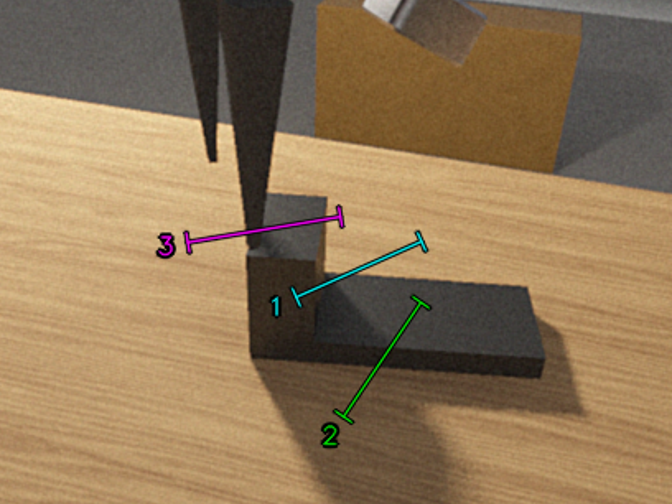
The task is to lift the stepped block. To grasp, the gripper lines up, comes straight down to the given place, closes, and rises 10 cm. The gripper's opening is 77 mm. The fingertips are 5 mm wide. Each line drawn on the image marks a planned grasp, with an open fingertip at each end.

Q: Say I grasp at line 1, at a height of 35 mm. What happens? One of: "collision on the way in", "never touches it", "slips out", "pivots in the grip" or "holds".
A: collision on the way in
